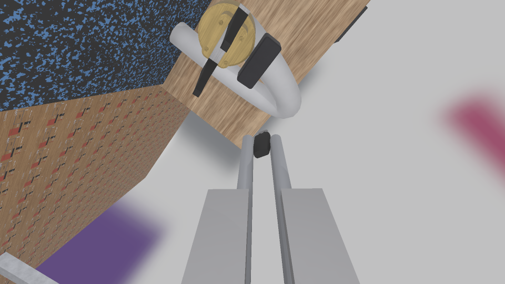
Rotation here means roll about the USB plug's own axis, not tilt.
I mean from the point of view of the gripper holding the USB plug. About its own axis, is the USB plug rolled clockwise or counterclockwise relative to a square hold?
counterclockwise
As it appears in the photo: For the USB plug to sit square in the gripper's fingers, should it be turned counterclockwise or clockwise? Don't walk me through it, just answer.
clockwise
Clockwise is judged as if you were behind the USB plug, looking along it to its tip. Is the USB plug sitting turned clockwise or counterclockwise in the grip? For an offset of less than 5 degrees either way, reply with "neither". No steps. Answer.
counterclockwise
